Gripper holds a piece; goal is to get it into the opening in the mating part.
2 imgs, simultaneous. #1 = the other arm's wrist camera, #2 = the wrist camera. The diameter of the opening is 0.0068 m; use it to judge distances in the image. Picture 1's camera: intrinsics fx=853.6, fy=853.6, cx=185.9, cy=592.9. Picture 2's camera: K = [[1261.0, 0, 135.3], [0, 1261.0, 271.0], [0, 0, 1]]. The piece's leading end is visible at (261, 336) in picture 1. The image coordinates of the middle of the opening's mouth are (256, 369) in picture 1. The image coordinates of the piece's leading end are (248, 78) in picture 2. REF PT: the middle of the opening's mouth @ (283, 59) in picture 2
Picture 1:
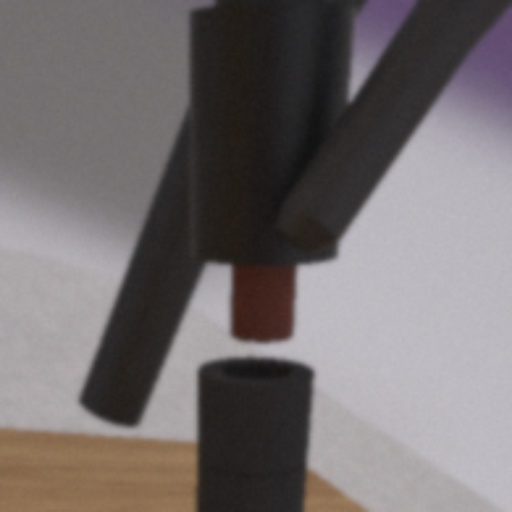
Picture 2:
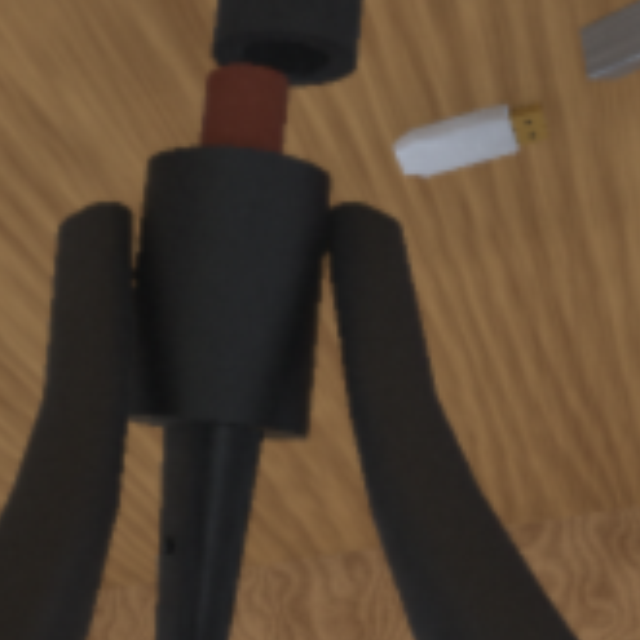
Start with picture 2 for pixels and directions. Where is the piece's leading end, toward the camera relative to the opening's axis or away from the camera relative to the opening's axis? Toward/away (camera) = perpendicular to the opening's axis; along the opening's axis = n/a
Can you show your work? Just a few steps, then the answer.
Picture 2: tip at (248, 78), opening at (283, 59)
Picture 1: tip at (261, 336), opening at (256, 369)
Let g be the gap along the axis, d the offset away from picture 2's camera, and s the offset to the right in picture 2
s ≈ -2.5 mm
In picture 2 it looks 1.6 mm out along the axis: 0.93 g + 0.38 d + 0.01 s = 1.6
In picture 1 it looks 0.4 mm across the axis (right is positive): -0.88 d + 0.47 s = 0.4
Solving: g = 2.5 mm, d = -1.8 mm
So: toward

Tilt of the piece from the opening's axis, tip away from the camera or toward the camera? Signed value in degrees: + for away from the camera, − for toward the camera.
-1

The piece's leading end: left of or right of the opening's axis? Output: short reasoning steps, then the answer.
Tip at (248, 78), opening at (283, 59)
Gap along the axis ≈ 2.5 mm
Pushed straight in, it lands at (251, 47)
Its miss has a component of 33.0 px left
Scale that way ≈ 13.24 px/mm
Offset = 33.0 / 13.24 = 2.5 mm
So: left
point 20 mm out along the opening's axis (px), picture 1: (266, 131)
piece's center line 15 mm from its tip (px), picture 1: (267, 163)
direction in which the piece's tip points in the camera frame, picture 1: [0.01, 0.87, 0.49]
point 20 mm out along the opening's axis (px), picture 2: (256, 315)
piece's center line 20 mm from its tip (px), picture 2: (221, 342)
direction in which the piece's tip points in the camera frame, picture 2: [0.11, -0.98, 0.18]
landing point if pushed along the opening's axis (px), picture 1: (260, 362)
